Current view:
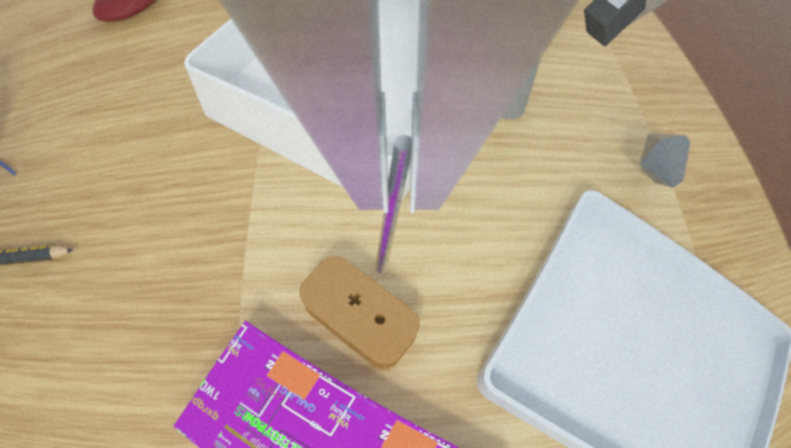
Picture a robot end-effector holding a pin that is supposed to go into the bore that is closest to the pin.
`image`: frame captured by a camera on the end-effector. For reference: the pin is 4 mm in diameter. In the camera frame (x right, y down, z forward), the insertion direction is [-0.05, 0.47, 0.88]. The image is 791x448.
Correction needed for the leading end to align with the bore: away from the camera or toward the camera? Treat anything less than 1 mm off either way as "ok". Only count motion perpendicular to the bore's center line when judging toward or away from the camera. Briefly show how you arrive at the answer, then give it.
Leading end at (381, 267), bore at (379, 319)
Gap along the axis ≈ 53.4 mm
Pushed straight in, it lands at (379, 313)
Its miss has a component of 5.3 px away from the camera
Scale that way ≈ 2.18 px/mm
Offset = 5.3 / 2.18 = 2.4 mm
Answer: Toward
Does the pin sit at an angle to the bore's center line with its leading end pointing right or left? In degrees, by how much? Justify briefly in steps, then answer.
Leading end at (381, 267)
50 mm back along its center line: (396, 185)
If it were straight, that would be at (383, 185)
The difference has a component of 12.6 px right
At about 4.36 px/mm, that's 12.6 / 4.36 = 2.9 mm
Its back end leans asin(2.9 / 50) = 3° that way, so its leading end points left
Answer: Left, 3°
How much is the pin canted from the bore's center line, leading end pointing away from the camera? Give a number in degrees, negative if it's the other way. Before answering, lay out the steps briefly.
If it were straight, the pin would be seen about 22° from end-on
It's seen about 22° from end-on
Its back end leans 22 - 22 = 0°
Answer: 0
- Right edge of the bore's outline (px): (385, 319)
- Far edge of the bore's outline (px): (380, 313)
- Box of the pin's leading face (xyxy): [375, 262, 387, 273]
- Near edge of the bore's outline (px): (379, 324)
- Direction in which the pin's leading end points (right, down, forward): [-0.10, 0.47, 0.88]
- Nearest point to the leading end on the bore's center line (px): (381, 274)
